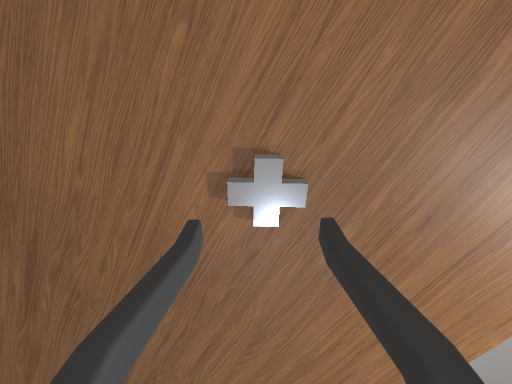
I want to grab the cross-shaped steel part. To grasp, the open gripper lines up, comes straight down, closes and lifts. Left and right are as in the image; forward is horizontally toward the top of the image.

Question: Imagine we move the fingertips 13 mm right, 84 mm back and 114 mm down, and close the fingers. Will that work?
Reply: No

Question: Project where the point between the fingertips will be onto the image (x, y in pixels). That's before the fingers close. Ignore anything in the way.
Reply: (270, 229)
